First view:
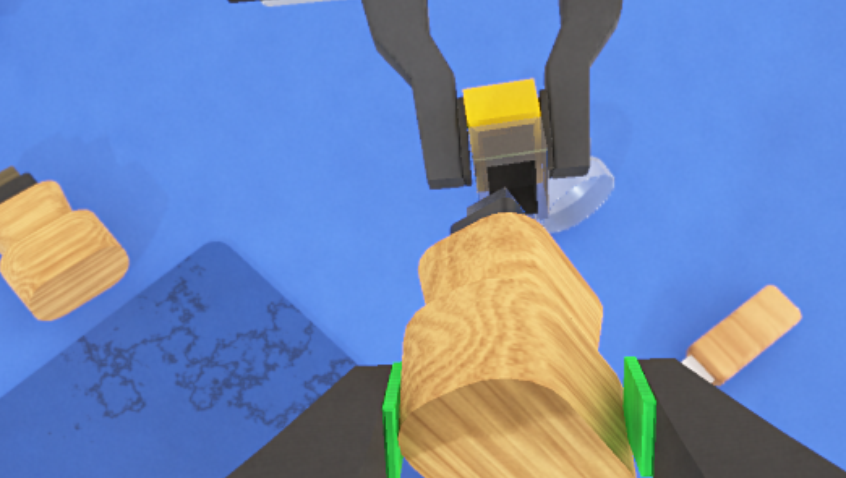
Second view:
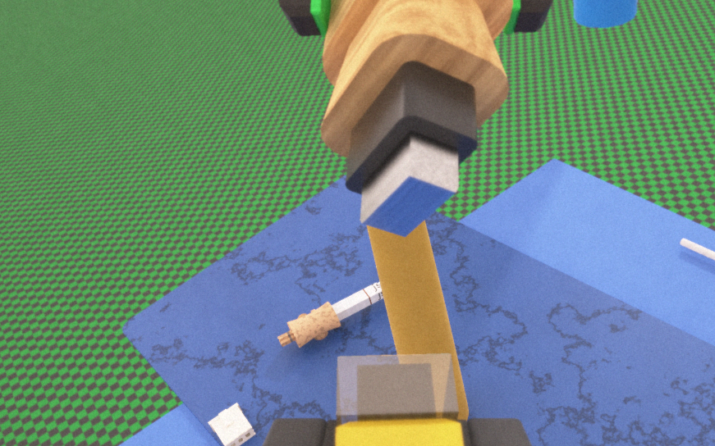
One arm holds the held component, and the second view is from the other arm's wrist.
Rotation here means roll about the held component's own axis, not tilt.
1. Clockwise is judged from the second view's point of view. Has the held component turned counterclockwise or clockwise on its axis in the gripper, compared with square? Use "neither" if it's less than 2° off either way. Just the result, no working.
clockwise

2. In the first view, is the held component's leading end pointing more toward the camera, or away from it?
away
